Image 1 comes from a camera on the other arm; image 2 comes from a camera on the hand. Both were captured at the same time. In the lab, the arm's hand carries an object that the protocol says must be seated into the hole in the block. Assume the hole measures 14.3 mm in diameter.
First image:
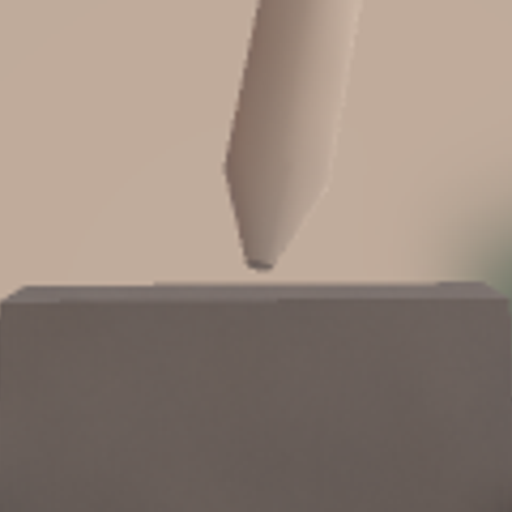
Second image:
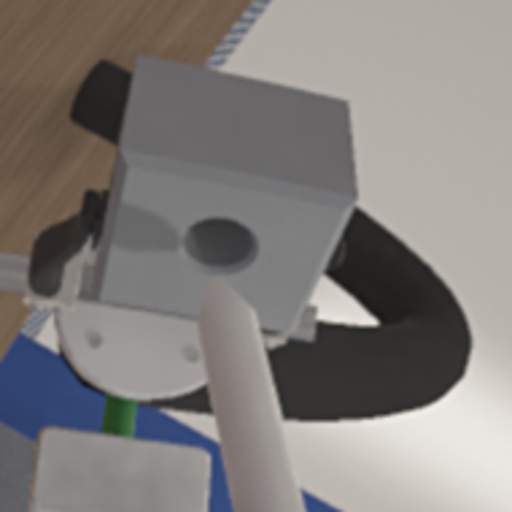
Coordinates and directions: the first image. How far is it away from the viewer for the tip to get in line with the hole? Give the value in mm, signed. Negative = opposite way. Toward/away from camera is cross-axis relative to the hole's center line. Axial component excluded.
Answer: 2.4
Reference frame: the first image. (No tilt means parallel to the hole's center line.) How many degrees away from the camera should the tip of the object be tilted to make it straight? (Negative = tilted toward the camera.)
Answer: 4°
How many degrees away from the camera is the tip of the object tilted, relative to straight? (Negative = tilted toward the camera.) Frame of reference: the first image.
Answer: -4°
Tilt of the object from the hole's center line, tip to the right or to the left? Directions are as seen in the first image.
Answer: left
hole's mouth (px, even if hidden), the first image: (253, 340)
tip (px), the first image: (259, 266)
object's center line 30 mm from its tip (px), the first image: (305, 24)
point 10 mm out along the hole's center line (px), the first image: (252, 250)
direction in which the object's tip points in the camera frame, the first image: [-0.17, 0.94, -0.29]
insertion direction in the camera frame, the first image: [0.01, 0.97, -0.23]
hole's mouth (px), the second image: (218, 247)
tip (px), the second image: (217, 282)
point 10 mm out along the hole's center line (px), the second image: (216, 283)
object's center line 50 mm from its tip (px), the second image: (265, 496)
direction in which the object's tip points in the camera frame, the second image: [-0.20, -0.83, 0.52]
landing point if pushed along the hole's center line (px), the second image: (218, 255)
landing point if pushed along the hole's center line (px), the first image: (259, 335)
